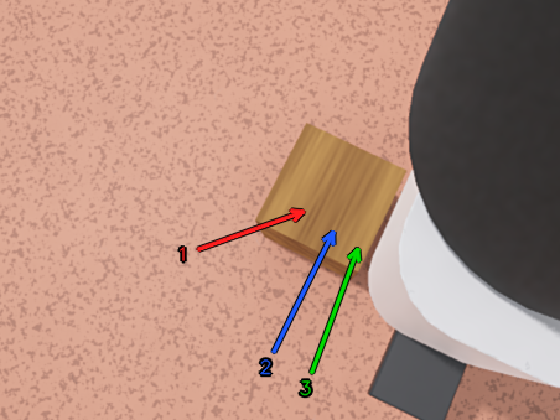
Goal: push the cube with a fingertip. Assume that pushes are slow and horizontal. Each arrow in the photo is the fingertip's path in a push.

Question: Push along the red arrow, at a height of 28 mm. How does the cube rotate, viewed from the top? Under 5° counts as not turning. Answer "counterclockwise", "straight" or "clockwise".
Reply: straight
